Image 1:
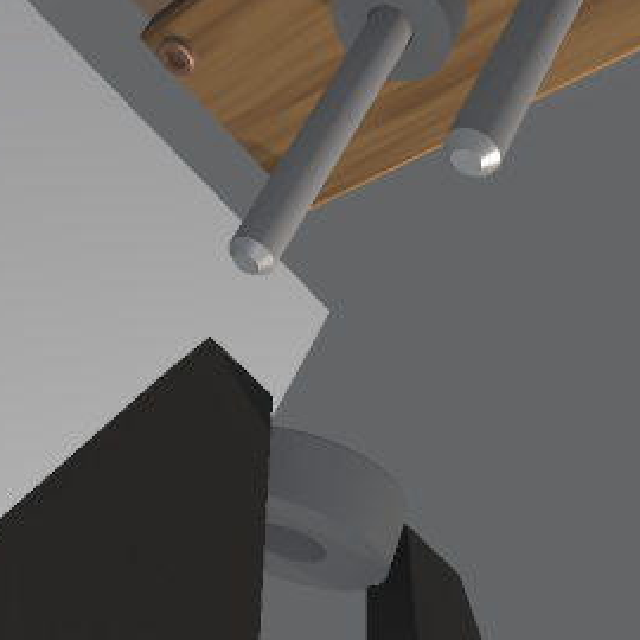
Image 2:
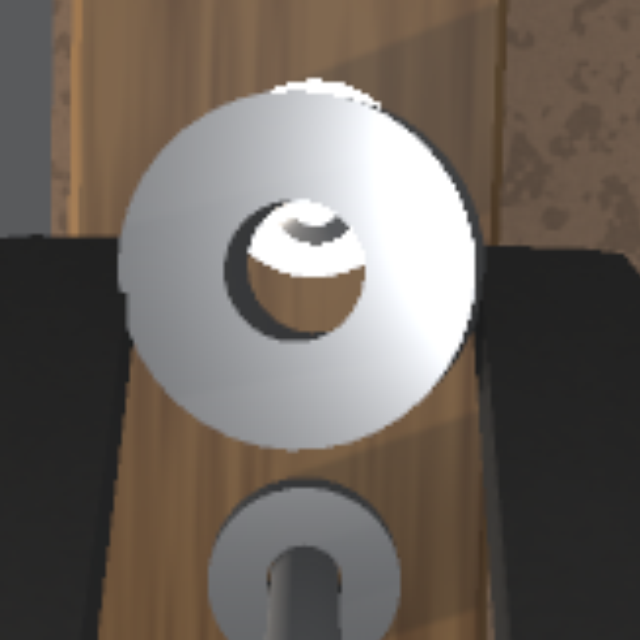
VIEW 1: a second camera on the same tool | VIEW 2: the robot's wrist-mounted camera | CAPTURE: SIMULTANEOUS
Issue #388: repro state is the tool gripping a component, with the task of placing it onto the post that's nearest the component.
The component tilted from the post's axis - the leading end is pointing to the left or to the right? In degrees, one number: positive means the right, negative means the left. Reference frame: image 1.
-8
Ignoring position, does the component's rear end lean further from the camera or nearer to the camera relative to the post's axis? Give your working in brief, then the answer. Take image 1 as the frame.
If it were straight, the component would be seen about 60° from end-on
It's seen about 66° from end-on
Its rear end leans 66 - 60 = 6° further from the camera, so its leading end points nearer to the camera
Final answer: Further
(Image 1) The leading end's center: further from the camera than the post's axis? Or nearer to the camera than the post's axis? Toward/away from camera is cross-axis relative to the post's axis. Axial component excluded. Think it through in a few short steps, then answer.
Leading end at (309, 478), post at (466, 162)
Gap along the axis ≈ 41.2 mm
Pushed straight on, it lands at (477, 158)
Its miss has a component of 8.4 px nearer to the camera
Scale that way ≈ 7.3 px/mm
Offset = 8.4 / 7.3 = 1.2 mm
Final answer: Nearer
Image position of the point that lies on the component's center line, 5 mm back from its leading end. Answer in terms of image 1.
(291, 530)
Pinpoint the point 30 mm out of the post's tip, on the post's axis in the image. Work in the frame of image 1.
(349, 383)
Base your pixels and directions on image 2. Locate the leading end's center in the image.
(314, 265)
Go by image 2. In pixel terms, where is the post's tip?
(315, 202)
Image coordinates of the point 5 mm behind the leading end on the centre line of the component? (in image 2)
(298, 270)
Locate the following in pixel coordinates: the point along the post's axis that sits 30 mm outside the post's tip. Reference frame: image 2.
(316, 226)
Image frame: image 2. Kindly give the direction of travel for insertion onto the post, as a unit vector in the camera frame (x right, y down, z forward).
[0.01, -0.11, 0.99]
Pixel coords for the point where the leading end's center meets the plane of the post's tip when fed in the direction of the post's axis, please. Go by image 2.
(313, 222)
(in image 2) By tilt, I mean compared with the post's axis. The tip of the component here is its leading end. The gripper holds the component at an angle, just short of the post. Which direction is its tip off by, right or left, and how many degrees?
Right, 9 degrees
